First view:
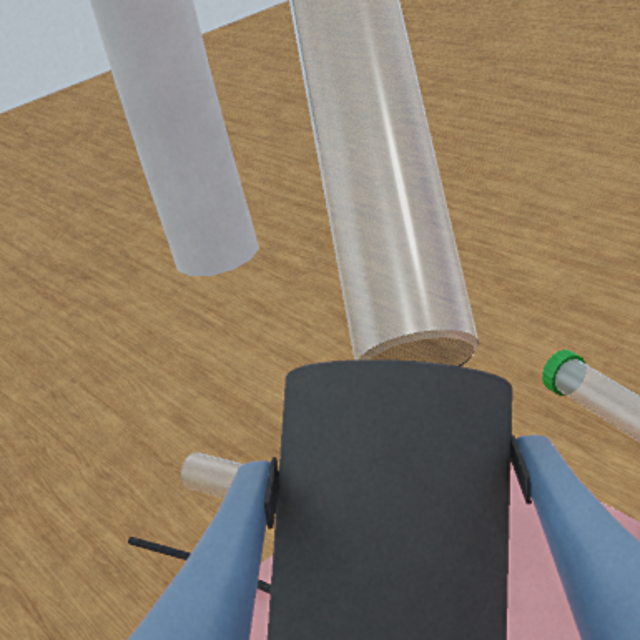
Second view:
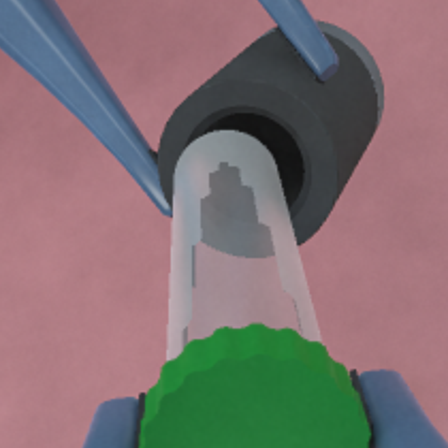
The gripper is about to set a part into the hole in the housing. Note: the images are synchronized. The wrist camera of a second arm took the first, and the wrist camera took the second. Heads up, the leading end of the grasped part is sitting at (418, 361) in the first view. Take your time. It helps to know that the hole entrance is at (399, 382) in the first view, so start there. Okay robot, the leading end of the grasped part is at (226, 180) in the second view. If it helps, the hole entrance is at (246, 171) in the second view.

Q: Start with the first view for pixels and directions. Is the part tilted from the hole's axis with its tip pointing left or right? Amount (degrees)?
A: 13° right
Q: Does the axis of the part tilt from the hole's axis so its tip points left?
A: no
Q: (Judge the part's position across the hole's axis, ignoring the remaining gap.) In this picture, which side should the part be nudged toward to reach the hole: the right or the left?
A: It should be nudged toward the left.
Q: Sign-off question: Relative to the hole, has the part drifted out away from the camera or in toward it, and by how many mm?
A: In toward the camera, 1.7 mm
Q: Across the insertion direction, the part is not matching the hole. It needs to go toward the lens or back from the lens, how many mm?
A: Back from the lens, 1.7 mm.
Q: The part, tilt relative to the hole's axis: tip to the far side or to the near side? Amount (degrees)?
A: 10° to the near side
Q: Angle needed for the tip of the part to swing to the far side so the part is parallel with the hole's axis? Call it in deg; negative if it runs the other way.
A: 10
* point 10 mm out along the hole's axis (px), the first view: (401, 328)
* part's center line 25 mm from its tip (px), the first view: (393, 239)
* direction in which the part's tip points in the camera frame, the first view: [0.18, 0.92, -0.36]
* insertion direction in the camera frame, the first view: [-0.05, 0.98, -0.20]
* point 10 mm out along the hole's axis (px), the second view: (234, 184)
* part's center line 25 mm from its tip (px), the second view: (229, 213)
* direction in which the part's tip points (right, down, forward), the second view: [-0.05, -0.34, 0.94]
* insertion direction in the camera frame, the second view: [0.23, -0.36, 0.90]
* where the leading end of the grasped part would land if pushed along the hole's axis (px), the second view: (230, 175)
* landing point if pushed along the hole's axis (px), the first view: (417, 381)
